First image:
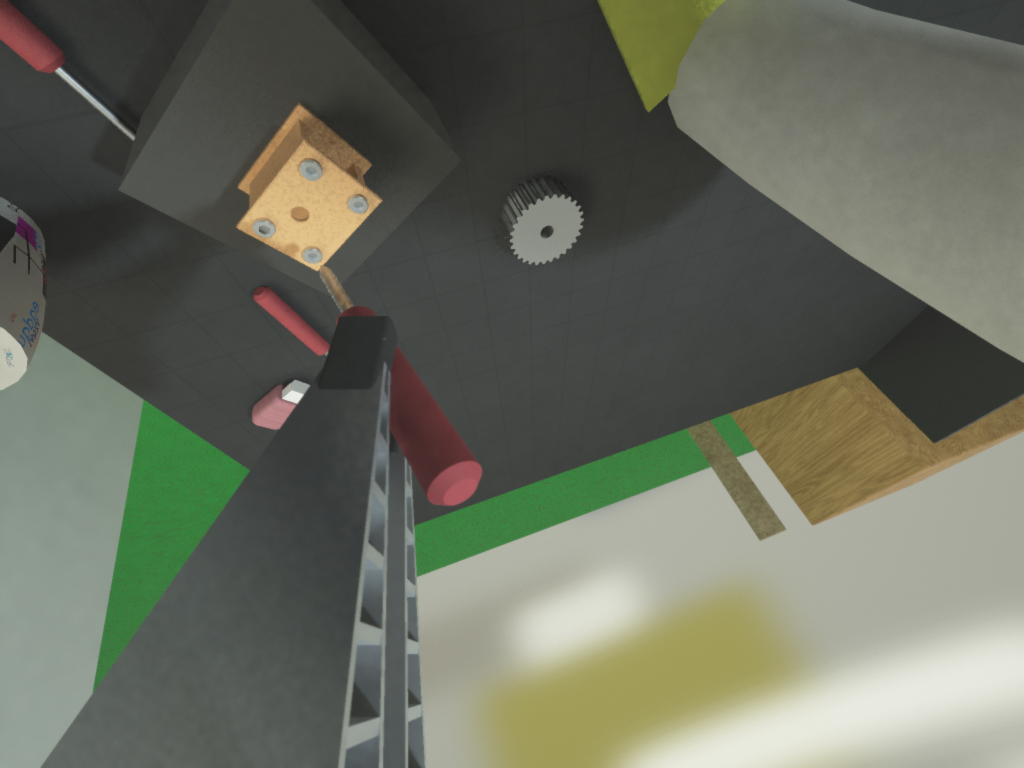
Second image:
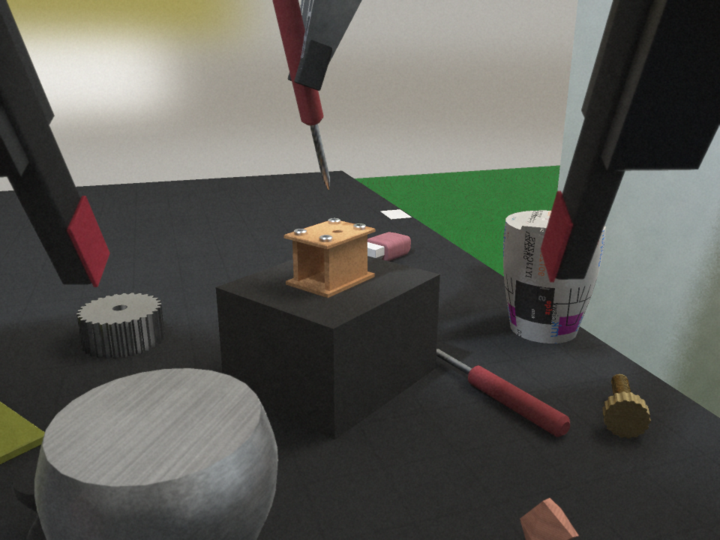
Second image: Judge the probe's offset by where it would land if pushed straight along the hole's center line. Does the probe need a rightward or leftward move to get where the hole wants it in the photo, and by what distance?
Rightward, 3.9 mm

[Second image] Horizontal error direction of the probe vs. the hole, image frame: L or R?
L

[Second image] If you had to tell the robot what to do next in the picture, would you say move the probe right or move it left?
I'd say move it right.

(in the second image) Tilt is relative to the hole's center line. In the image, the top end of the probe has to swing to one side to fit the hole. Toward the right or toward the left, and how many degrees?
Toward the right, 11°

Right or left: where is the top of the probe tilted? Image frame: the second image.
left

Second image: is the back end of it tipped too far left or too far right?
left

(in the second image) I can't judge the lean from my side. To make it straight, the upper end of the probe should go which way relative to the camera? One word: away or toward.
away

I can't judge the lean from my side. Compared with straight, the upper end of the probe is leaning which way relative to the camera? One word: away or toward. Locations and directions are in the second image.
toward

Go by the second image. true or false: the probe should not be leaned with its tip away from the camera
true

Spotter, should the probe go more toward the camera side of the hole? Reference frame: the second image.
Yes
